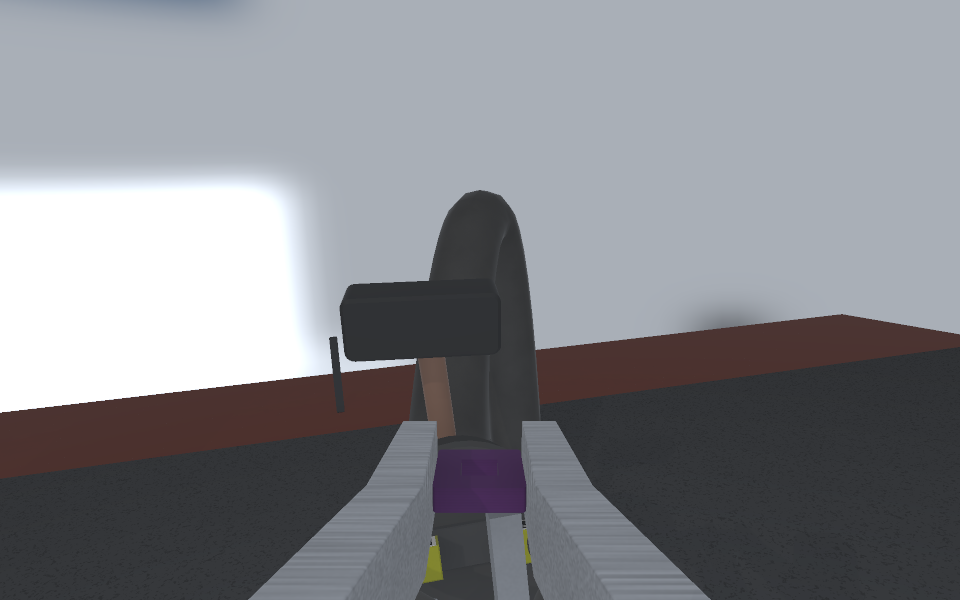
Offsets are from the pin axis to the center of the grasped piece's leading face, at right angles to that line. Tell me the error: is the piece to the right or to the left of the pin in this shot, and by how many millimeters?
To the left, 4 millimeters
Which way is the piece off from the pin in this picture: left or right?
left
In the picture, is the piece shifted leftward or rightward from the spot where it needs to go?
It's shifted leftward.
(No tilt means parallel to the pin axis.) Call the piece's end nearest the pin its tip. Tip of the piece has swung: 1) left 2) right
1
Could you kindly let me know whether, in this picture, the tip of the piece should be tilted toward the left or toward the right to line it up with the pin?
The tip should be tilted toward the right.
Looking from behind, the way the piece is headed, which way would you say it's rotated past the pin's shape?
Clockwise.
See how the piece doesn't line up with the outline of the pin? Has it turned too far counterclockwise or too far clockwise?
clockwise
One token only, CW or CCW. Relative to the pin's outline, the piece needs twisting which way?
CCW
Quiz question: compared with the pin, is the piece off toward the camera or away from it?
Toward it
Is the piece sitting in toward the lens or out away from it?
in
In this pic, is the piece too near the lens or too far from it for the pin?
Too near
